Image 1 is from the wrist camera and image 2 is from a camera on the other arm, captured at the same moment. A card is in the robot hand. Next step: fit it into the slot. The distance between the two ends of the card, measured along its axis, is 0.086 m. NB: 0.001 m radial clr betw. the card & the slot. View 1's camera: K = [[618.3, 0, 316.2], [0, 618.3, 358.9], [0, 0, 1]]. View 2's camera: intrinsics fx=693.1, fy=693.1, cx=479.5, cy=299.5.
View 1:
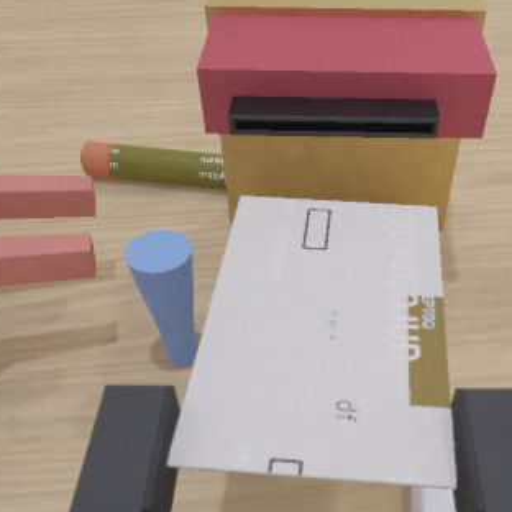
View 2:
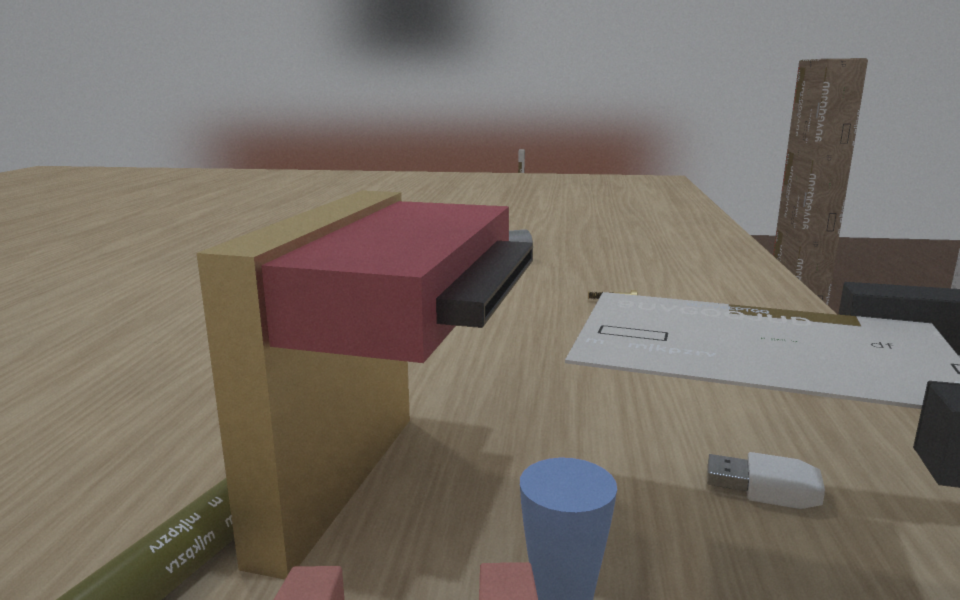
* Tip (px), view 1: (337, 202)
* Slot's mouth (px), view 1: (333, 127)
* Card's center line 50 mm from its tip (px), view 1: (324, 335)
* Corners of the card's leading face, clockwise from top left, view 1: (245, 195), (431, 206), (431, 208), (245, 198)
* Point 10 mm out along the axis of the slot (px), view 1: (333, 146)
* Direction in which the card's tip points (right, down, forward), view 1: [0.08, -0.76, 0.65]
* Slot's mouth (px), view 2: (512, 279)
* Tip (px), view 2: (586, 323)
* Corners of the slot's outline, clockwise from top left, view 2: (532, 249), (532, 258), (485, 319), (485, 307)
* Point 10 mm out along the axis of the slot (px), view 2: (549, 282)
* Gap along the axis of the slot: 19.8 mm
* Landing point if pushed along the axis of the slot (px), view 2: (512, 316)
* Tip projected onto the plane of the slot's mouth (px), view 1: (337, 162)
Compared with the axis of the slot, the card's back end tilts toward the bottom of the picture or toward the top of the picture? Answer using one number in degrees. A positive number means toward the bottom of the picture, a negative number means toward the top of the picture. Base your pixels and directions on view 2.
1
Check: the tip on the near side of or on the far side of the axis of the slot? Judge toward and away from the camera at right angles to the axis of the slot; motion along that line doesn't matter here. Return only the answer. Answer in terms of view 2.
Far side
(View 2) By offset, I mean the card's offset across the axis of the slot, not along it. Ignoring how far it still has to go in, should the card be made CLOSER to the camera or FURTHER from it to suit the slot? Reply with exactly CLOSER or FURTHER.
CLOSER
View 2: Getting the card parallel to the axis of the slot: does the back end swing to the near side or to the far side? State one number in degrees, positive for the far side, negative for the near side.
3
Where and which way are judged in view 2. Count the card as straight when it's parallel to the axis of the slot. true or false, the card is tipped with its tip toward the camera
false
